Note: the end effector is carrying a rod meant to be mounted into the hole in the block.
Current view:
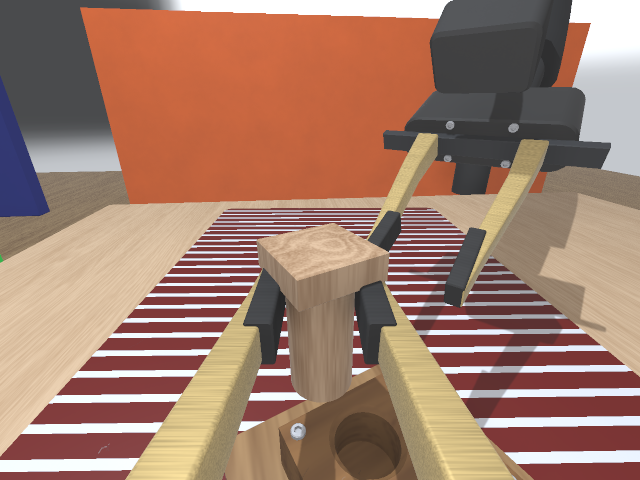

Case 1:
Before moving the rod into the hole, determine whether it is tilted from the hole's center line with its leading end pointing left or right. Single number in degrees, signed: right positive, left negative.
+1
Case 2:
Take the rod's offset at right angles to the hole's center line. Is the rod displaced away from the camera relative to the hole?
Yes
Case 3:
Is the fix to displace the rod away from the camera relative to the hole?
No
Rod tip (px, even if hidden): (321, 379)
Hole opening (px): (367, 438)
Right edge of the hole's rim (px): (401, 442)
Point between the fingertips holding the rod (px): (320, 274)
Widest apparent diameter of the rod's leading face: 49 px
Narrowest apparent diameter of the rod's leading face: 40 px
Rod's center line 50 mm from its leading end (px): (319, 254)
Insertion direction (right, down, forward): [0.00, 0.92, 0.39]
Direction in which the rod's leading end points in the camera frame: [0.01, 0.92, 0.39]
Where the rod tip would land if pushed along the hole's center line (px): (321, 419)
